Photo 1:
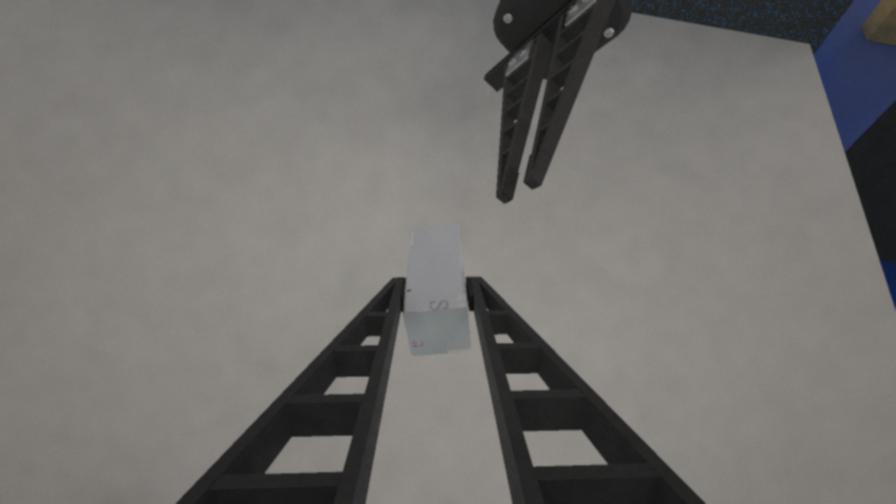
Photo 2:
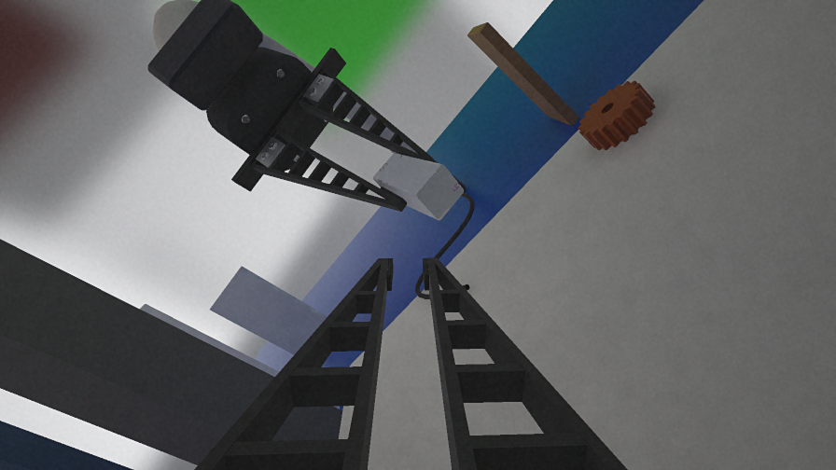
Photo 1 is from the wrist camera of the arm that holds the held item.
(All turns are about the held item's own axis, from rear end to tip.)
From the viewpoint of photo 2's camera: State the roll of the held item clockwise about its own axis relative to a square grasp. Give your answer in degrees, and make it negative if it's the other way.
5.9
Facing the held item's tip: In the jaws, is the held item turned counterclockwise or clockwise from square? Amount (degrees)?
clockwise, 5.9 degrees
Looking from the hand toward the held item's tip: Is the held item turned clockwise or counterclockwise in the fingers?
counterclockwise
